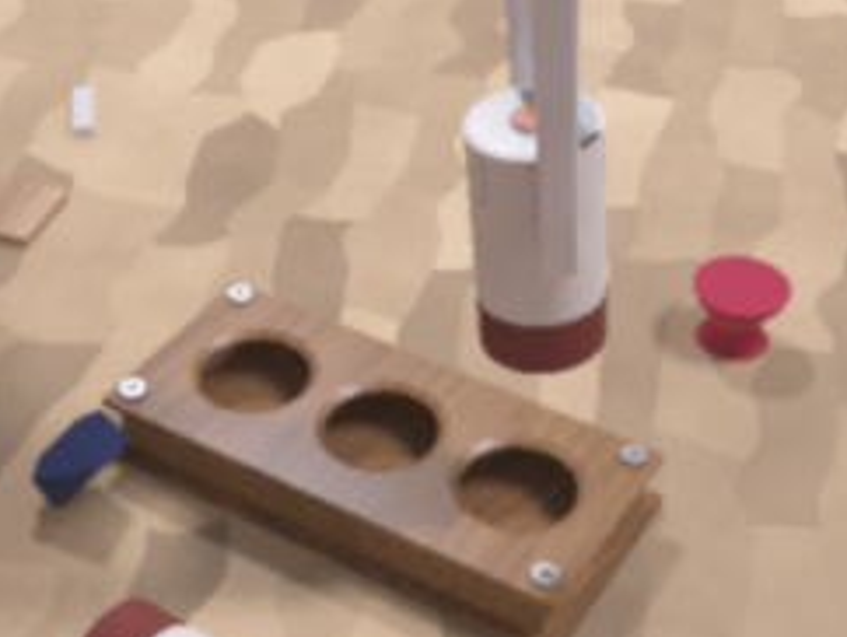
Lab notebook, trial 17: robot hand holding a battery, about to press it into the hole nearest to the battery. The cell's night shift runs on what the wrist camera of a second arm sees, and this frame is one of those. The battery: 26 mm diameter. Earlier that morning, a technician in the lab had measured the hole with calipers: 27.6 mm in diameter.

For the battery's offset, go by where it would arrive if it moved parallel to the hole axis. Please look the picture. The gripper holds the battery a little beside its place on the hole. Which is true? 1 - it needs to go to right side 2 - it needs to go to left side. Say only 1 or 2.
2

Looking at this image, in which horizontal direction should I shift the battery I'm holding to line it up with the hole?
To the left.

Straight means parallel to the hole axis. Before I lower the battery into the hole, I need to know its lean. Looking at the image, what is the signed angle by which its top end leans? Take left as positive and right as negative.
6°

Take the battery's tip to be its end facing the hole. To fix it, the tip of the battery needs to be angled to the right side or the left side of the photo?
It needs to be angled to the left side.
